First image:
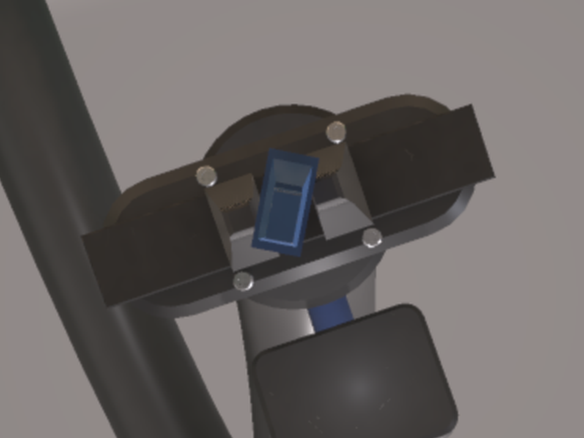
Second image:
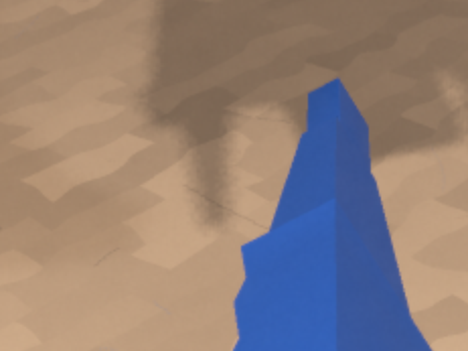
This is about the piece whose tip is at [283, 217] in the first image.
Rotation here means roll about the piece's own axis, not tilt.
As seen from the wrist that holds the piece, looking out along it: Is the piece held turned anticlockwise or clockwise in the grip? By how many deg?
30° anticlockwise

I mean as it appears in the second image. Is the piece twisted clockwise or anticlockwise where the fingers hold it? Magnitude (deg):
30° anticlockwise

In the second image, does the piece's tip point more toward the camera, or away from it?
away

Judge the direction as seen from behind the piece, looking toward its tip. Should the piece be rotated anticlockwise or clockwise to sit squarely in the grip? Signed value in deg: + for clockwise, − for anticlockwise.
30

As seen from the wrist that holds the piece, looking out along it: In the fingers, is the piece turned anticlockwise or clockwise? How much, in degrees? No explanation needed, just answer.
30° anticlockwise
